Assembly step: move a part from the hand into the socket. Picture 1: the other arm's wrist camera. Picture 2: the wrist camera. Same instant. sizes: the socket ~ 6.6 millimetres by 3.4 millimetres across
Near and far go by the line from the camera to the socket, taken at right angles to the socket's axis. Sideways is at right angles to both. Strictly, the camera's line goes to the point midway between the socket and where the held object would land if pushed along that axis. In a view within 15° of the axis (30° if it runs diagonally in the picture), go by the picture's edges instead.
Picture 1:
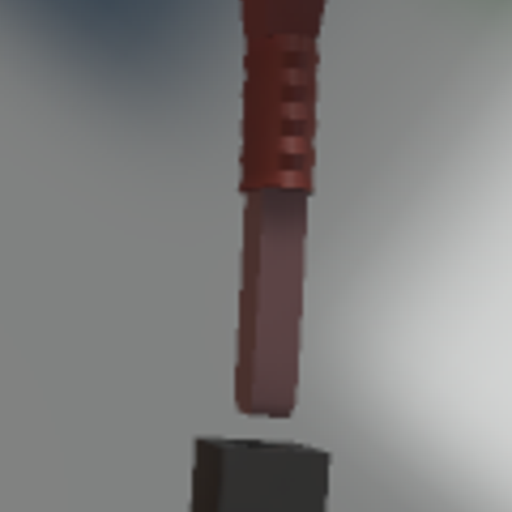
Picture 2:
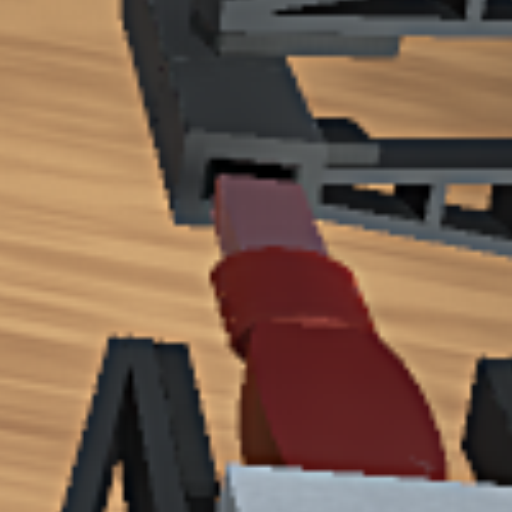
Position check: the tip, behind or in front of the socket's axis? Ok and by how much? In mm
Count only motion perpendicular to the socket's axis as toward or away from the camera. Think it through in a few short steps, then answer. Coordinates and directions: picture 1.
Picture 1: tip at (263, 415), socket at (260, 444)
Picture 2: tip at (253, 194), socket at (250, 184)
Let g be the gap along the axis, d the offset away from picture 1's camera, and s the offset to the right in picture 1
s ≈ 0.1 mm
In picture 1 it looks 2.0 mm out along the axis: 1.0 g + 0.05 d = 2.0
In picture 2 it looks 0.0 mm across the axis (right is positive): -0.77 d + 0.63 s = 0.0
Solving: g = 2.0 mm, d = 0.1 mm
Answer: Behind, 0.1 mm
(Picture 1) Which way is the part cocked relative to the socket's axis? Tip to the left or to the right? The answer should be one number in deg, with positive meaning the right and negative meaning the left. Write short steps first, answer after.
Tip at (263, 415)
20 mm back along its center line: (278, 125)
If it were straight, that would be at (276, 125)
The difference has a component of 2.0 px to the right
At about 14.38 px/mm, that's 2.0 / 14.38 = 0.1 mm
Its tail end leans asin(0.1 / 20) = 0° that way
Answer: 0
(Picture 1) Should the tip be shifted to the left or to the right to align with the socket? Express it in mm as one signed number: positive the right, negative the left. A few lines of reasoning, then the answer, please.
Tip at (263, 415), socket at (260, 444)
Gap along the axis ≈ 2.0 mm
Pushed straight in, it lands at (261, 444)
Its miss has a component of 0.9 px to the right
Scale that way ≈ 14.34 px/mm
Offset = 0.9 / 14.34 = 0.1 mm
Answer: -0.1
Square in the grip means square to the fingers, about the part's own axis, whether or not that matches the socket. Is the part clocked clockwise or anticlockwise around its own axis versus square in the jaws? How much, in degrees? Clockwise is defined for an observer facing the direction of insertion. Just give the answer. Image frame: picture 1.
Clockwise, 3°
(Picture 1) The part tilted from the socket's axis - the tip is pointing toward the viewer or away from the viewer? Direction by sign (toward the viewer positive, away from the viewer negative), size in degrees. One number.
0
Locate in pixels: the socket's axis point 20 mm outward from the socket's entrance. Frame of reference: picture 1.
(274, 154)
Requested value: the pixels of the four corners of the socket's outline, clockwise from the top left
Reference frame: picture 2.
(210, 159), (296, 168), (289, 210), (203, 201)
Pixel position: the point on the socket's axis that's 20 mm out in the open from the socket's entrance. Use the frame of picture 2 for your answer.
(289, 300)
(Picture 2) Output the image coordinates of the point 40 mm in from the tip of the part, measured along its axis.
(345, 461)
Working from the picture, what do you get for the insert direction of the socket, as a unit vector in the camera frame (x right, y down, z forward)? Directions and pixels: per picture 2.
[0.06, -0.35, 0.93]
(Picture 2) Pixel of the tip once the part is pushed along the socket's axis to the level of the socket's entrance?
(250, 184)
